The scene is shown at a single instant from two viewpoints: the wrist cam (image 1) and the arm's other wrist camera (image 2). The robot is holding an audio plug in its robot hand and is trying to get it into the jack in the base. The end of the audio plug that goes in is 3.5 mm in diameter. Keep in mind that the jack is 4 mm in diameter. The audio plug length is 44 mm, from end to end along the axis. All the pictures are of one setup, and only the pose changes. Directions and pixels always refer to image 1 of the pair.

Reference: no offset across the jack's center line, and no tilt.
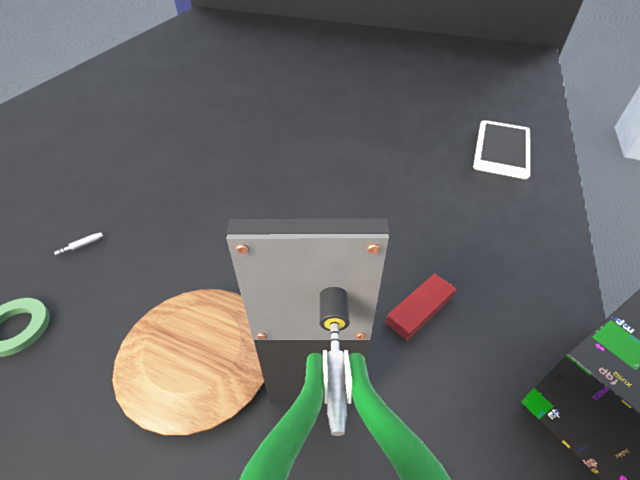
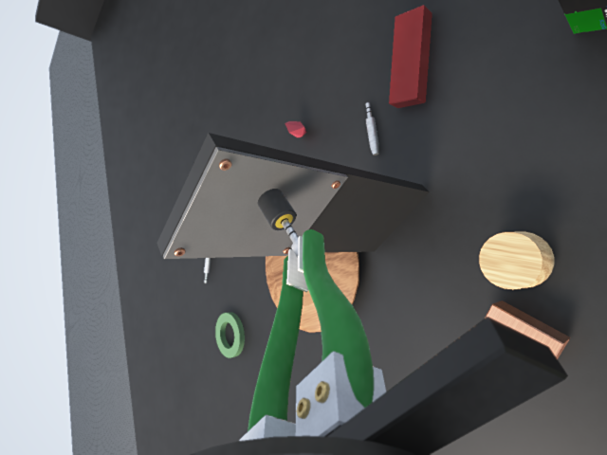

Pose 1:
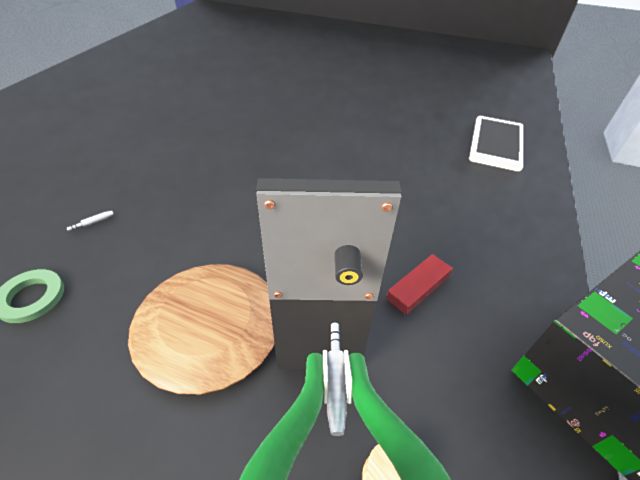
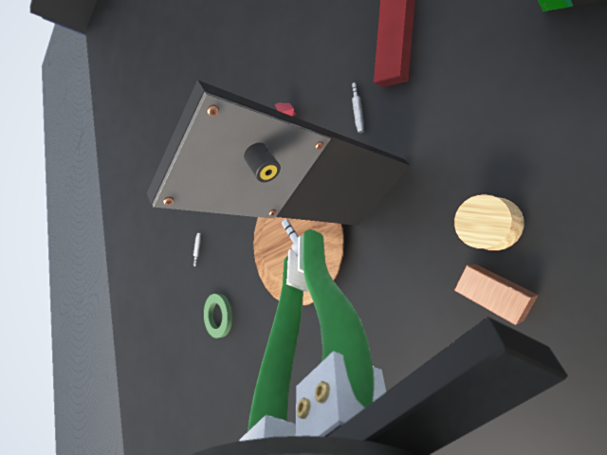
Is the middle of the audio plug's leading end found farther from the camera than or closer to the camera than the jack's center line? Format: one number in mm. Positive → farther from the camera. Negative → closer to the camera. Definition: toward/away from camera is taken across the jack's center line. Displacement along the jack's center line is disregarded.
-1

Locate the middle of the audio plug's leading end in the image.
(334, 324)

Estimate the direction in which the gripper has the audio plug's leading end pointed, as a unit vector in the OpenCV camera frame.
[0.01, -0.73, 0.69]

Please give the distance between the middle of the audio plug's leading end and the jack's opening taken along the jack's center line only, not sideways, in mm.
26

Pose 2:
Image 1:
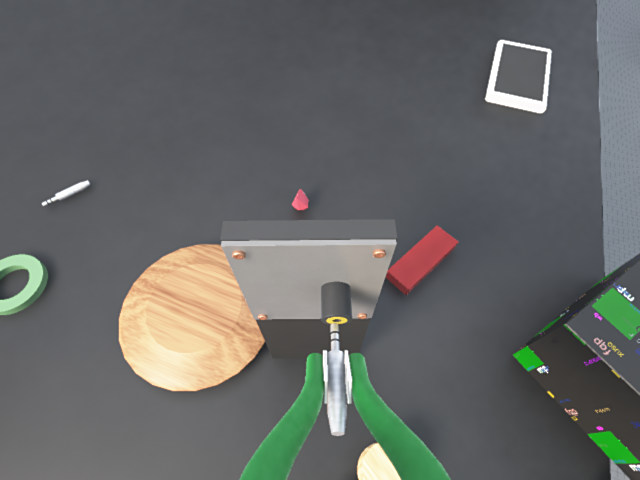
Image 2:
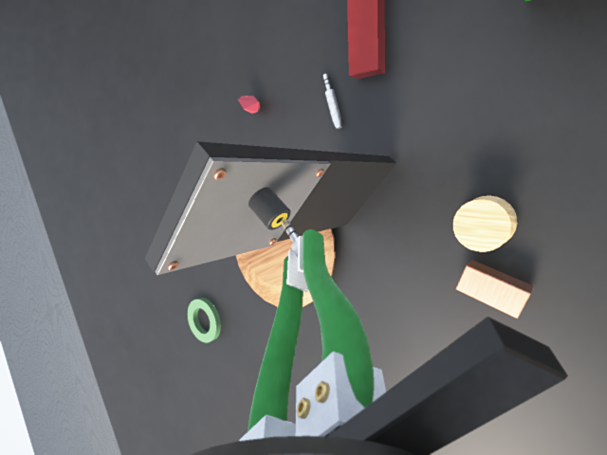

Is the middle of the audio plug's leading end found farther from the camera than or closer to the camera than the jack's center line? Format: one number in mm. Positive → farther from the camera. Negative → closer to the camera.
+4

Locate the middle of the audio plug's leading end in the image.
(334, 324)

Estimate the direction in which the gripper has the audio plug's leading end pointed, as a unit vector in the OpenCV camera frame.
[0.00, -0.72, 0.69]

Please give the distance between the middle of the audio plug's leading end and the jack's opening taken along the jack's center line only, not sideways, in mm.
0

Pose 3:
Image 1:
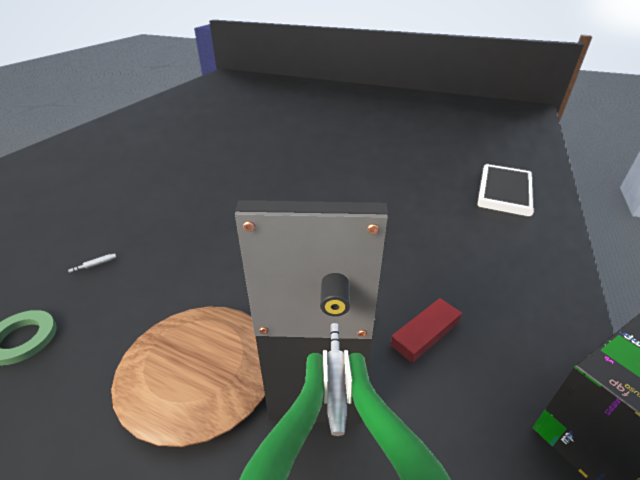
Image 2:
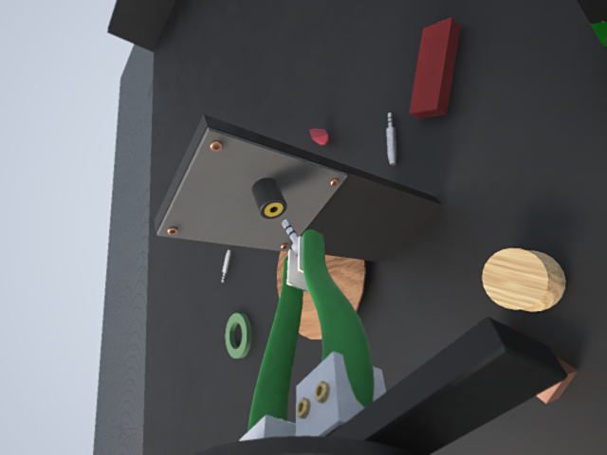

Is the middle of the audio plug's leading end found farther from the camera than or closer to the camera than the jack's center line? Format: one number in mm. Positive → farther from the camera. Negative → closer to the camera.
+4

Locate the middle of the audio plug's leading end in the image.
(334, 324)

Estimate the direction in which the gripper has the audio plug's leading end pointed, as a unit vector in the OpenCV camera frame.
[0.00, -0.72, 0.69]

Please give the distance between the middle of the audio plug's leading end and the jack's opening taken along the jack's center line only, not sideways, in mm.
7

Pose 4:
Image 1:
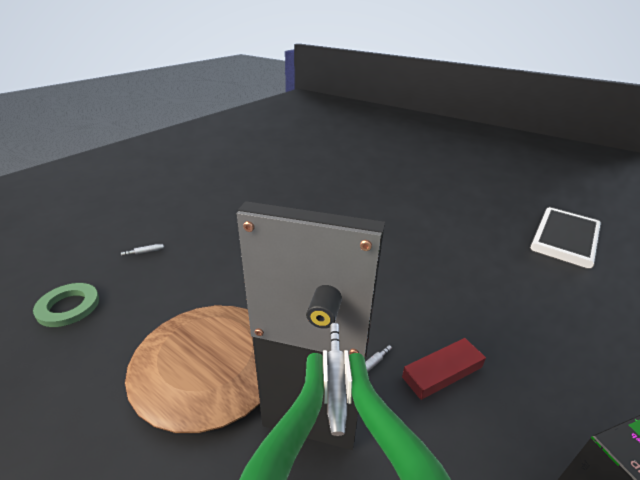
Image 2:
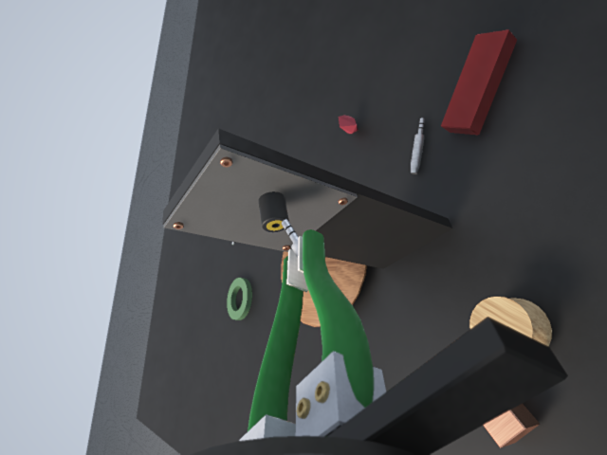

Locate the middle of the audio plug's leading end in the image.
(334, 324)

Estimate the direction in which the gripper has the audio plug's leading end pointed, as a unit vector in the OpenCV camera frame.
[0.00, -0.72, 0.69]

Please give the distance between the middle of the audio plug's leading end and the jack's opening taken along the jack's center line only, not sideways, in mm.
2

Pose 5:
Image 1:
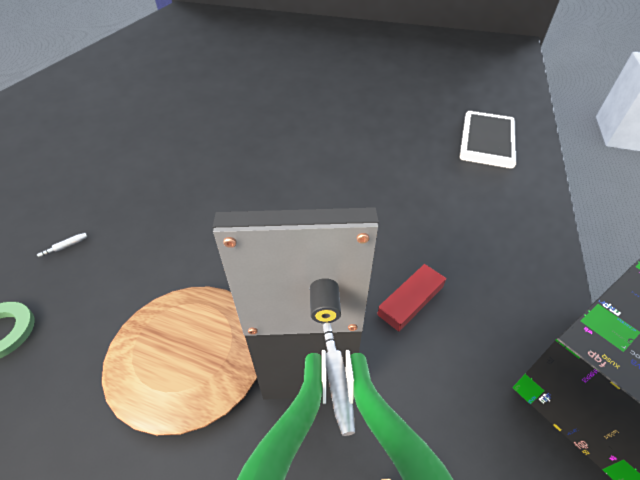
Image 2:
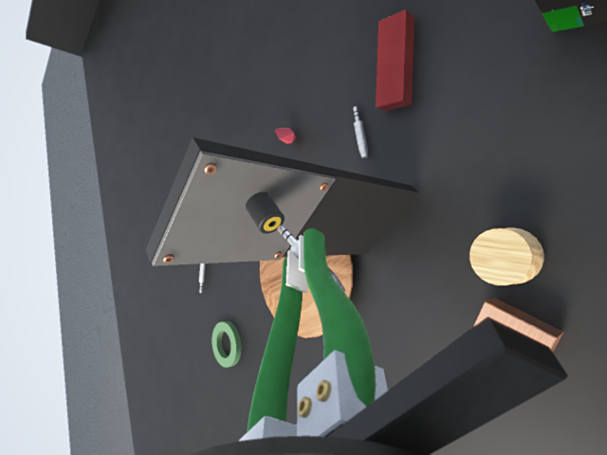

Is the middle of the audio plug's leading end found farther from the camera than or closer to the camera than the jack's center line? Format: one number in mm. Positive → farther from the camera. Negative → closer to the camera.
+3

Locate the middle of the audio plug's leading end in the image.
(326, 324)

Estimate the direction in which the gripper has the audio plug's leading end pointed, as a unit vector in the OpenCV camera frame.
[-0.16, -0.74, 0.65]

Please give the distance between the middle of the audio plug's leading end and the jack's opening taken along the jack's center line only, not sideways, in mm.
2
